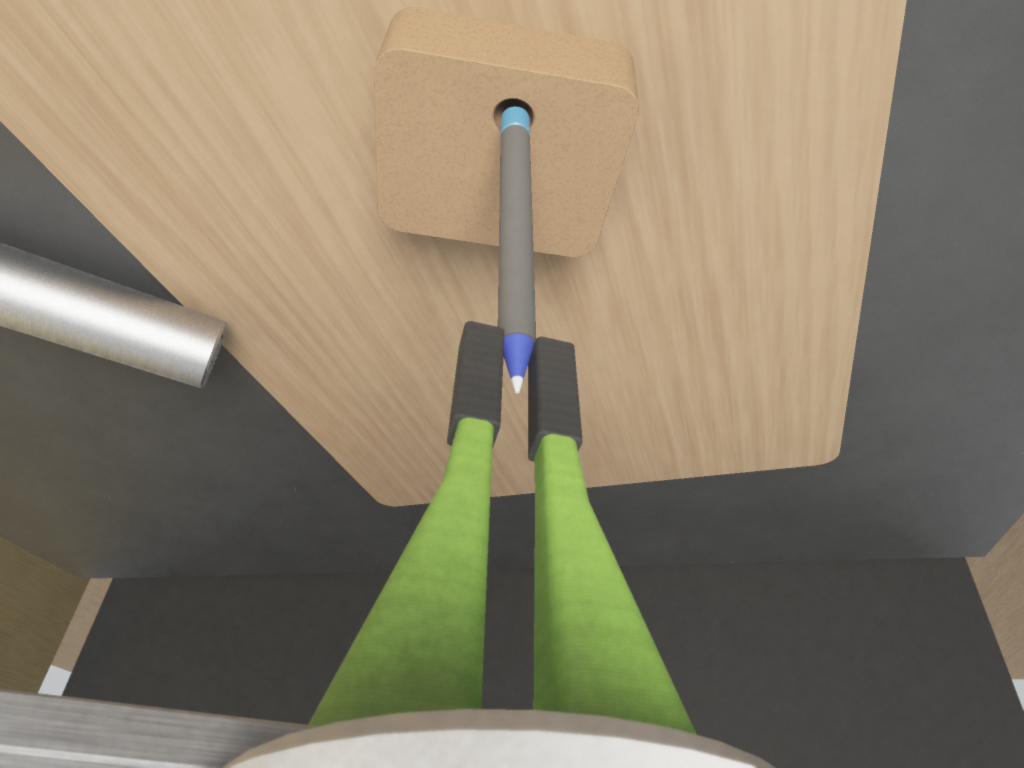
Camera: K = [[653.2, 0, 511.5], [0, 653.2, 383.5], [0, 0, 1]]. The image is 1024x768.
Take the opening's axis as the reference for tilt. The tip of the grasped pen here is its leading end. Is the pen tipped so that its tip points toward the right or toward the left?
Its tip points toward the left.
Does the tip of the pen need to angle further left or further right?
Further right
